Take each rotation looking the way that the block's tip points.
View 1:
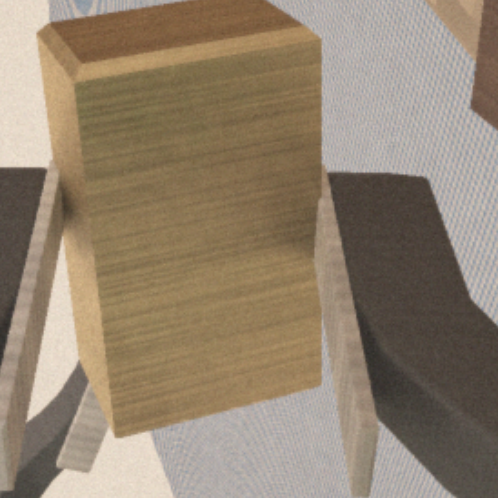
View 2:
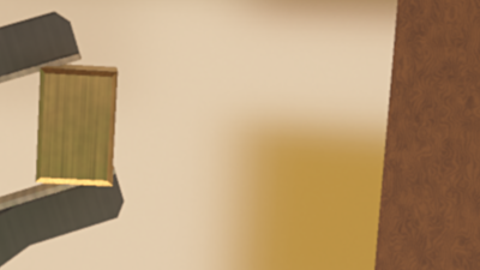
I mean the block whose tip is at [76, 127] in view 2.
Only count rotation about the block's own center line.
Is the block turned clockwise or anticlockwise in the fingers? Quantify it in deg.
Anticlockwise, 19°

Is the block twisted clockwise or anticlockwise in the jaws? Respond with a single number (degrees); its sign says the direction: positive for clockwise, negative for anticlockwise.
-19
